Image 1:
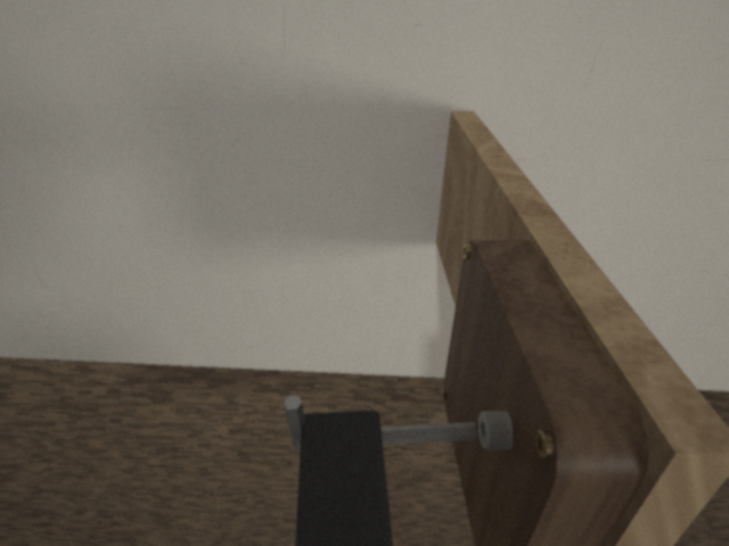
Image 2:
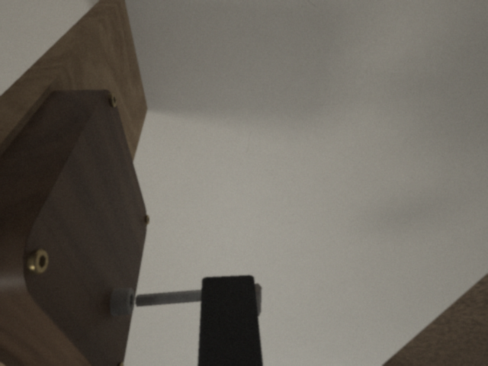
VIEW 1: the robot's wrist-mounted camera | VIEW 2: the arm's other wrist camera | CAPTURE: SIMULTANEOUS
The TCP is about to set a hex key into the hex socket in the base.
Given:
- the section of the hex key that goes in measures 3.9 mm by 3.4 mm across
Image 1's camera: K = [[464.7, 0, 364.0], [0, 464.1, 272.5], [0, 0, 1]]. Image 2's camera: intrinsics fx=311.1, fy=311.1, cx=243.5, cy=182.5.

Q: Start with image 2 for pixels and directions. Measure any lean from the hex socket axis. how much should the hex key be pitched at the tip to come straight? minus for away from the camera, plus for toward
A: +2°

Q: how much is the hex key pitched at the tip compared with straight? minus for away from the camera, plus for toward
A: -2°

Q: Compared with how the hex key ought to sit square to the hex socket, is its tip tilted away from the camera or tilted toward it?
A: Away from the camera
